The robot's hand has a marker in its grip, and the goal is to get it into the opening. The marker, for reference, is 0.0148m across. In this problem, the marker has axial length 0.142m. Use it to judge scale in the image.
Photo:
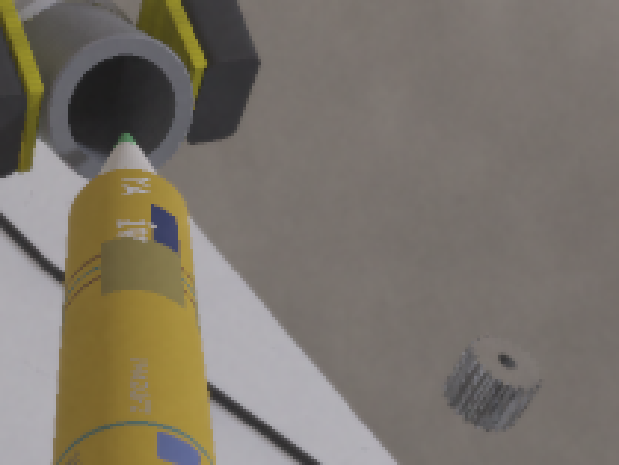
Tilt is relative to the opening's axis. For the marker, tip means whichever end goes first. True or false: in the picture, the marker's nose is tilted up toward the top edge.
True

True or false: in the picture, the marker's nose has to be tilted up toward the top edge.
False

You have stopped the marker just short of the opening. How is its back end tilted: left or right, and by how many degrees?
Left, 19°

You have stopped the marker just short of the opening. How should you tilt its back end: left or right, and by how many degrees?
Right, 19°

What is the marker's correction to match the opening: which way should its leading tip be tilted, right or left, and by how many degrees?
Left, 19 degrees

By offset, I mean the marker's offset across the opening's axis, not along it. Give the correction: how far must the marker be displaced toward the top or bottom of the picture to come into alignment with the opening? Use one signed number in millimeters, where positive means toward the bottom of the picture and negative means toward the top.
-3.4 mm
